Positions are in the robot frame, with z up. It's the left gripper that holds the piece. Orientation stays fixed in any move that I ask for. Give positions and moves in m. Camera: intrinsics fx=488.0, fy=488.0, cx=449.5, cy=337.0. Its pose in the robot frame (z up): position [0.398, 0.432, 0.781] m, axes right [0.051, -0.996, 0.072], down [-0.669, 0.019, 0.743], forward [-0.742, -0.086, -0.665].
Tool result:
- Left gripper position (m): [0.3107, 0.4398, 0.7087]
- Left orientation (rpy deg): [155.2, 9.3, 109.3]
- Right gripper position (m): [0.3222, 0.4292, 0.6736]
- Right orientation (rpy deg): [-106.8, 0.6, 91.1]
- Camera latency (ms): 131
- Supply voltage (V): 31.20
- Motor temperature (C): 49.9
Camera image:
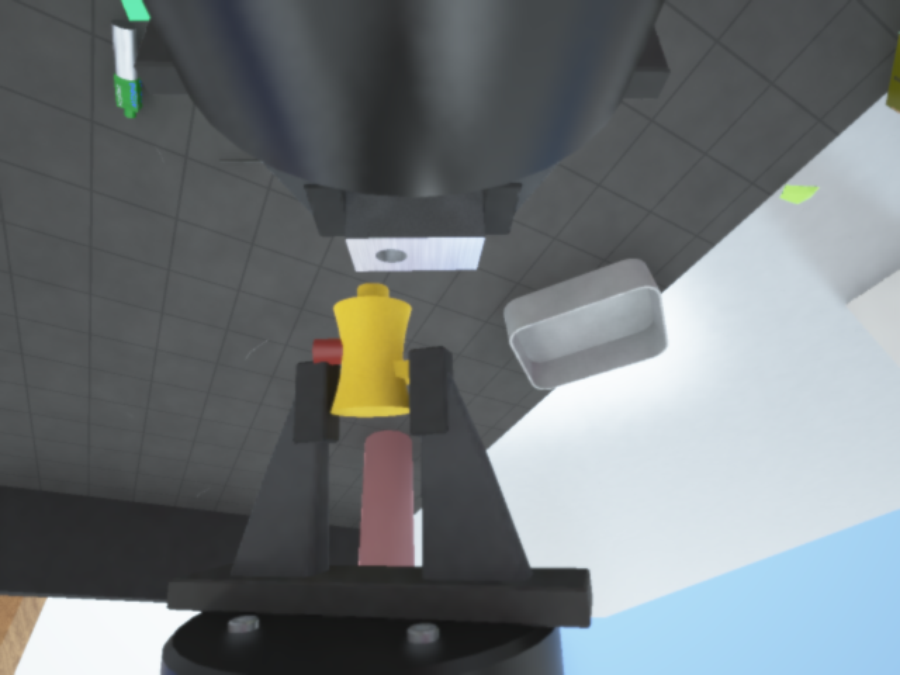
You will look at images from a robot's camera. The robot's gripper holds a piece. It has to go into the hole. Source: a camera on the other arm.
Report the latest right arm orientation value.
[-106.8, 0.6, 91.1]
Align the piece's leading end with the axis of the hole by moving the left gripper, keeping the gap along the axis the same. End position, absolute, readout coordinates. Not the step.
[0.3093, 0.4353, 0.7080]
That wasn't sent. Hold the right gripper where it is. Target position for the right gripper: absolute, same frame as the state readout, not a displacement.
[0.3222, 0.4292, 0.6736]
